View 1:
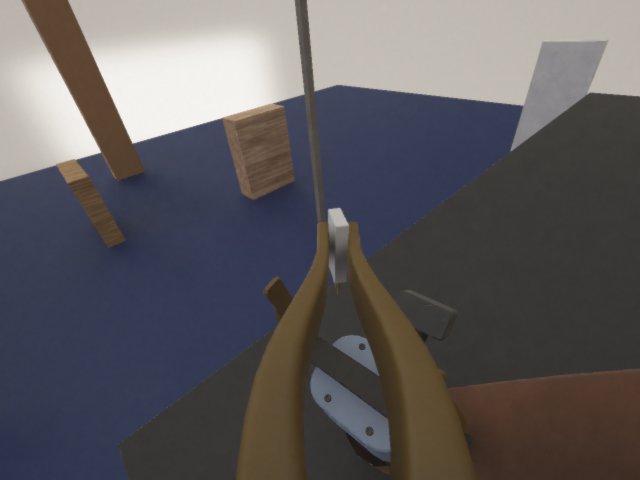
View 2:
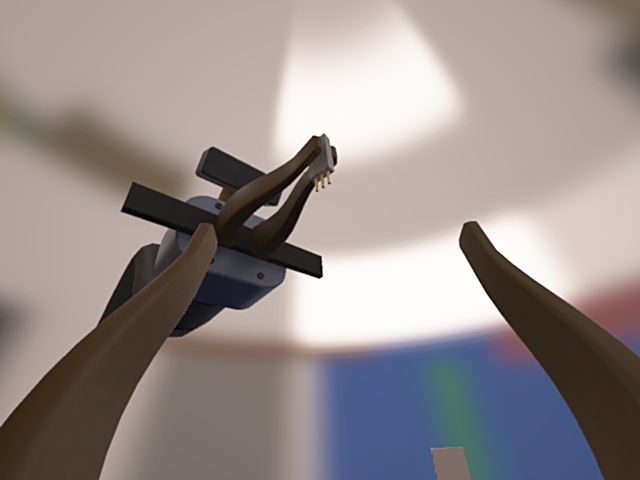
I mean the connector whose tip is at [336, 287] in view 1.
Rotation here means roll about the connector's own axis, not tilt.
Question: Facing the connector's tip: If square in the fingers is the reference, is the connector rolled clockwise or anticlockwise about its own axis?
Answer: Clockwise
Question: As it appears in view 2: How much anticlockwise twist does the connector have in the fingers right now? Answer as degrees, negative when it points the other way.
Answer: -12
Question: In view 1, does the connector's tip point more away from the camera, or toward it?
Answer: Away
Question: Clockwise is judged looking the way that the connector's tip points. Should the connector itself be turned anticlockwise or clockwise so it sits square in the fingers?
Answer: Clockwise
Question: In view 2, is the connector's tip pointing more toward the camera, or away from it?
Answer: Toward
